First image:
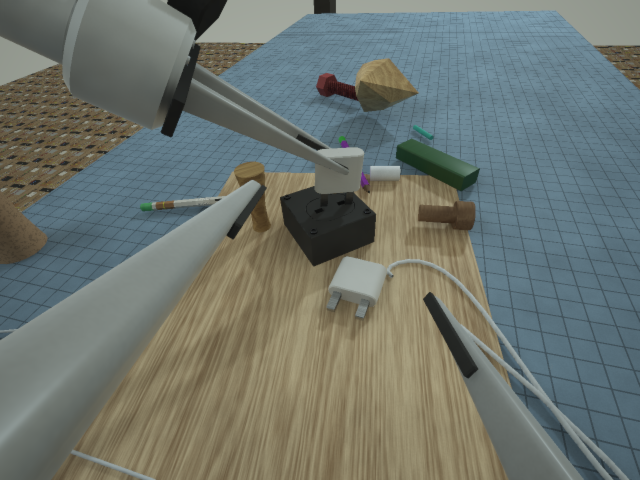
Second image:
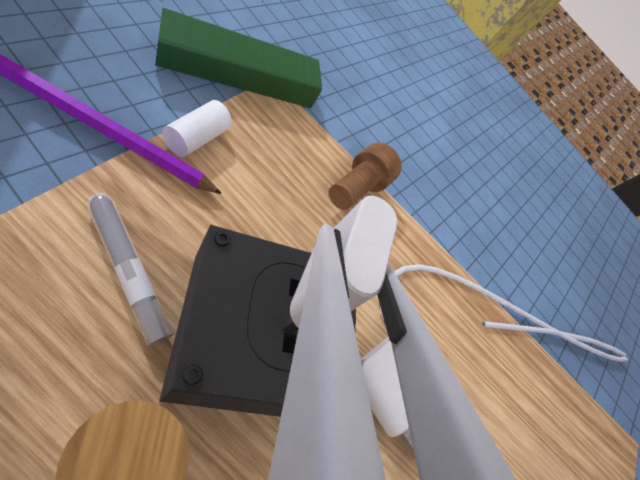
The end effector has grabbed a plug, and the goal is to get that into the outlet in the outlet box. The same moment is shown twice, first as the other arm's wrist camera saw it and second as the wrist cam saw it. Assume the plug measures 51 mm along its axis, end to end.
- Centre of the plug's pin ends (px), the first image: (336, 204)
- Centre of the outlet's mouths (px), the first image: (330, 206)
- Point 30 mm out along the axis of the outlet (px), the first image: (328, 177)
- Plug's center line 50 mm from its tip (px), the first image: (340, 152)
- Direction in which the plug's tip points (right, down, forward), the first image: [-0.03, 0.73, 0.68]
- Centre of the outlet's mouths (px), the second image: (292, 314)
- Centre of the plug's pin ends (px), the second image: (298, 302)
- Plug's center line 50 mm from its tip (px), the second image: (371, 241)
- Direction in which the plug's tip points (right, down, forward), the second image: [-0.48, 0.47, 0.74]
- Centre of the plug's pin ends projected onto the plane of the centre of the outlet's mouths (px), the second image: (296, 303)
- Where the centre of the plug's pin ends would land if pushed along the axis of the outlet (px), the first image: (336, 205)
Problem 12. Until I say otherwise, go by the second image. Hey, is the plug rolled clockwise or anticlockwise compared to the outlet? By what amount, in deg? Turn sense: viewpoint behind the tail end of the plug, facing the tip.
Clockwise, 17°
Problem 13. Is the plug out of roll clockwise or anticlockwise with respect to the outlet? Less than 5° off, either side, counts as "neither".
Clockwise
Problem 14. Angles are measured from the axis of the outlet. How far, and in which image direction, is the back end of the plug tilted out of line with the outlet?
3° to the right
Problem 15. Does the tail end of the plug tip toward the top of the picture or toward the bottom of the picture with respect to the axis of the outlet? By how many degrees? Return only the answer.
Up, 4°
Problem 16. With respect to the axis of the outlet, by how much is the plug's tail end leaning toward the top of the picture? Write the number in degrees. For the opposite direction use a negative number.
4
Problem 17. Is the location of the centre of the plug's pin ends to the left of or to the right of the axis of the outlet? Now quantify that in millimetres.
Right, 2 mm
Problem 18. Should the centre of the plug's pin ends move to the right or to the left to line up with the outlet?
Left
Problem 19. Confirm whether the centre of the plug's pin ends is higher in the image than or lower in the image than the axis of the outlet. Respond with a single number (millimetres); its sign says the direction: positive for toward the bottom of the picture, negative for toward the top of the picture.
-5
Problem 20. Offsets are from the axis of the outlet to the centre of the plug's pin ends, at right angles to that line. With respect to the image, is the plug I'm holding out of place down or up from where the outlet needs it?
up
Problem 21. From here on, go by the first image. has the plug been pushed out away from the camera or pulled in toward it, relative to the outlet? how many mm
pushed out away from the camera, 1 mm
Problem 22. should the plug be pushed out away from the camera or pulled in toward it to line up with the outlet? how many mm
pulled in toward the camera, 1 mm
